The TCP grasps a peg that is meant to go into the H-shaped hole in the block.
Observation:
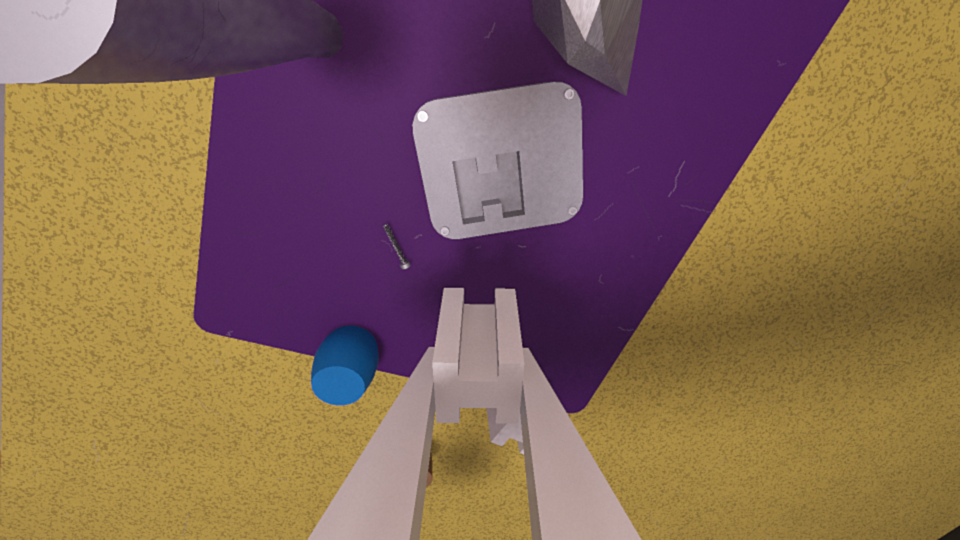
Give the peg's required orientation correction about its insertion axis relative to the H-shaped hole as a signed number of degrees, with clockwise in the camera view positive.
-8°
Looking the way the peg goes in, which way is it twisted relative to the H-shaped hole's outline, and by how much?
Clockwise, 8°
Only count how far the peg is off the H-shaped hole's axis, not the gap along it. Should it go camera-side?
Yes.
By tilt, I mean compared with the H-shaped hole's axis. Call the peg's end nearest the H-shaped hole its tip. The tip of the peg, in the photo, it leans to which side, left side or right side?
right
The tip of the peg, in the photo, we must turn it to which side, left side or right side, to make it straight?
left
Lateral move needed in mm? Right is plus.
17 mm
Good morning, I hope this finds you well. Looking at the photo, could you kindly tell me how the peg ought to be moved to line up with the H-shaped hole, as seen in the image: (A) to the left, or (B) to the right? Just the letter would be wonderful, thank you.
B
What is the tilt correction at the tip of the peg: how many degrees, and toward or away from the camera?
3° away from the camera
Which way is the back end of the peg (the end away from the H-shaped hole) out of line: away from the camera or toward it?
Away from the camera
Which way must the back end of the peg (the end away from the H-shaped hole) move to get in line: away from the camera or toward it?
Toward it
